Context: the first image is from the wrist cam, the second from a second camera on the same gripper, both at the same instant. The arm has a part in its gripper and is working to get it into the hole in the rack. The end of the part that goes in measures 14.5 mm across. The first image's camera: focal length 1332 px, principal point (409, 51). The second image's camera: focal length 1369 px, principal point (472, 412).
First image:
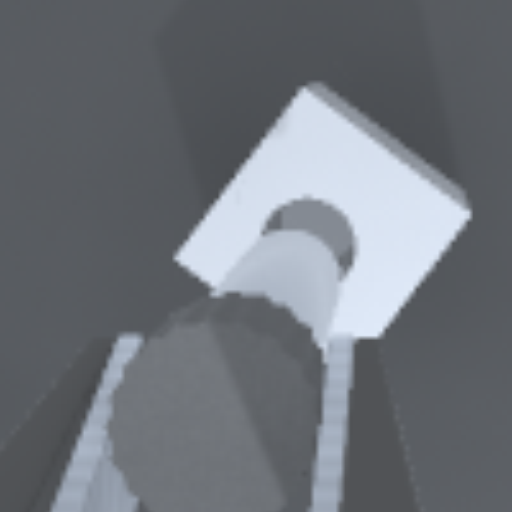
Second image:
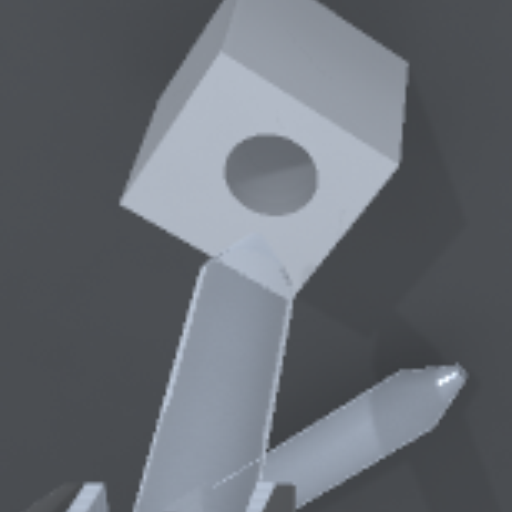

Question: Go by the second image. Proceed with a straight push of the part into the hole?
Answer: Yes. It's lined up and straight, so guide it straight in.
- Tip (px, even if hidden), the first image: (296, 266)
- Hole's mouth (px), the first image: (307, 246)
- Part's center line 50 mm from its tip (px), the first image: (258, 340)
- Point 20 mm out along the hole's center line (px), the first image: (297, 266)
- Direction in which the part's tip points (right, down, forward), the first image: [0.00, 0.00, 1.00]
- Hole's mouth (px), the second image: (271, 176)
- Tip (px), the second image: (256, 242)
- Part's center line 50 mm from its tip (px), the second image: (208, 454)
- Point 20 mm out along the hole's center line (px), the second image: (256, 241)
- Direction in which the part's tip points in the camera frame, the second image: [0.00, -0.64, 0.76]
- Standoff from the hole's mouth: 20 mm
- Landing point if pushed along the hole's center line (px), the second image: (271, 176)
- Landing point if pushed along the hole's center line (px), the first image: (307, 246)
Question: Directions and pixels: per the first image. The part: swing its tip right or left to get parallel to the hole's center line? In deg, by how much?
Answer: 0°
